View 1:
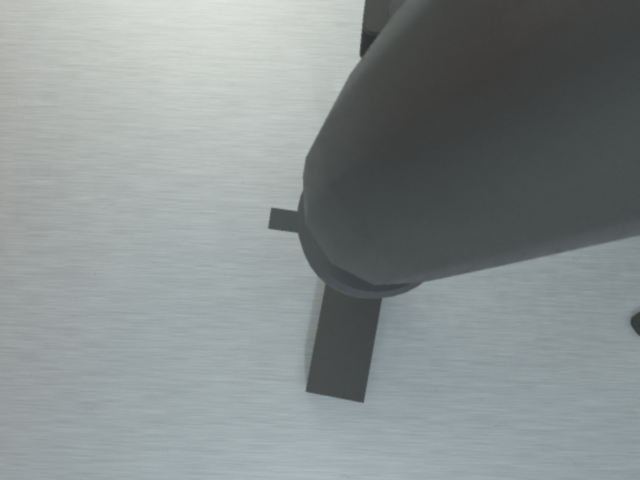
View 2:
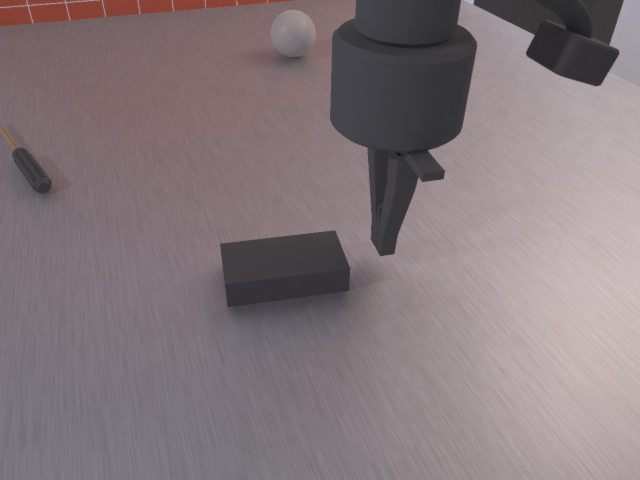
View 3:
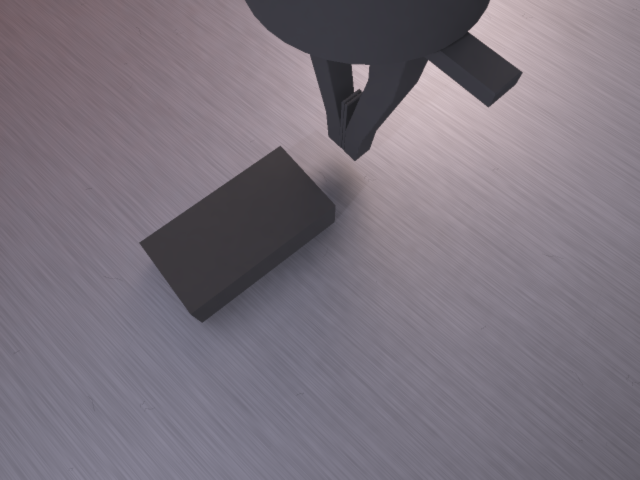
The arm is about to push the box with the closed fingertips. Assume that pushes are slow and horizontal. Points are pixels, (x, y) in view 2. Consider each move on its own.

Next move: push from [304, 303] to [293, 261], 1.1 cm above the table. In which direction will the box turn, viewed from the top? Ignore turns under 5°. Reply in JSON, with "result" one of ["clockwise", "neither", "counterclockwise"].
{"result": "counterclockwise"}

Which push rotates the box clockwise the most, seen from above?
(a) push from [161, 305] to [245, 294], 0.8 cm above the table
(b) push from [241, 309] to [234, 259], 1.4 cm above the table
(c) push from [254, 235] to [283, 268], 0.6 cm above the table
(b)

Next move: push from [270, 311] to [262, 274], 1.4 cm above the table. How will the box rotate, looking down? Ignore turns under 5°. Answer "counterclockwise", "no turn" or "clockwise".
clockwise

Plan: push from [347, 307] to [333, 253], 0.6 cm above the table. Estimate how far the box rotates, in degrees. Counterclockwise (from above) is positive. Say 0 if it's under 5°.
46

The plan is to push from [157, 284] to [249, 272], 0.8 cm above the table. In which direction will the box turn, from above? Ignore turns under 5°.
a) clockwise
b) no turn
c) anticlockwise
b

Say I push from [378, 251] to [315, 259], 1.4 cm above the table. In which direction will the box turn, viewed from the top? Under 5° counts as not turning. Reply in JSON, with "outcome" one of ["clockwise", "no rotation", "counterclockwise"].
{"outcome": "no rotation"}
